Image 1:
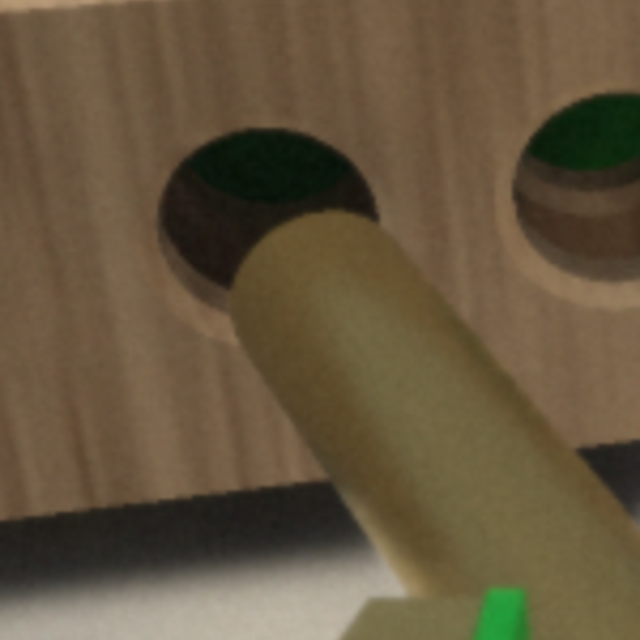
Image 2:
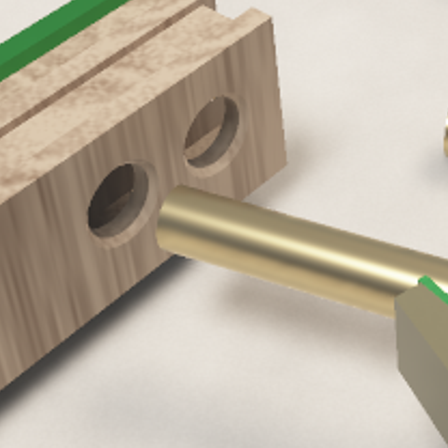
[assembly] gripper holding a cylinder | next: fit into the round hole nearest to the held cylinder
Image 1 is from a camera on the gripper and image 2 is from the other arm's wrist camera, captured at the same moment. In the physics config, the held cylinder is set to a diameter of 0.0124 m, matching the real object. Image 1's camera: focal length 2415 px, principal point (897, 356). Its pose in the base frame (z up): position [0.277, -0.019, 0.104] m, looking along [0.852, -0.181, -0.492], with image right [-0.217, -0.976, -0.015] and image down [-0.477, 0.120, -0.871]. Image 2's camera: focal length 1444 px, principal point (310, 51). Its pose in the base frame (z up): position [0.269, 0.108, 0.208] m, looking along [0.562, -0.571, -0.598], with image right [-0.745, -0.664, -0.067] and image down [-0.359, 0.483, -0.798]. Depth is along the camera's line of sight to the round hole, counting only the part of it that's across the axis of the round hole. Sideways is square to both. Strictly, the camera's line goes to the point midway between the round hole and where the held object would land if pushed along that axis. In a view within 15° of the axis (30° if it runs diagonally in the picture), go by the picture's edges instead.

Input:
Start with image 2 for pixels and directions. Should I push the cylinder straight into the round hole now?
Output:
Not yet. Swing the cylinder's tail end 14 deg down in the image and 10 deg closer to the camera, pivoting on its tip. Shift the cylinder 2.7 mm down in the image and 2.2 mm closer to the camera. Then slide it straight in.
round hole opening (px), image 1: (269, 235)
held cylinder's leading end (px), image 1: (322, 297)
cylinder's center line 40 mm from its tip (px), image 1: (552, 601)
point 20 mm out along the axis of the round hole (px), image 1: (267, 373)
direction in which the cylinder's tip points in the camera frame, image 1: [-0.49, -0.43, 0.76]
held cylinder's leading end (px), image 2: (173, 217)
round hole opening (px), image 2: (123, 204)
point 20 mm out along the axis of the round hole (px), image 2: (199, 251)
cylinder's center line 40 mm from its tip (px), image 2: (376, 276)
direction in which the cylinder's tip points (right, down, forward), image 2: [-0.91, -0.21, 0.37]
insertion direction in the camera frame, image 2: [-0.75, -0.36, 0.56]
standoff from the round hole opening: 9.7 mm
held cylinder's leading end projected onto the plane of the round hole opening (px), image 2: (137, 195)
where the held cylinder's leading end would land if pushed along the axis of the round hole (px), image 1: (320, 234)
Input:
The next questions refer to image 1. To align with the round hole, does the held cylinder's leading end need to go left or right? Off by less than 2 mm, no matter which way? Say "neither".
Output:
left
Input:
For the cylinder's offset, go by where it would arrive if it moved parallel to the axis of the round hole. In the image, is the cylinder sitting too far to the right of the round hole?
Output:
Yes
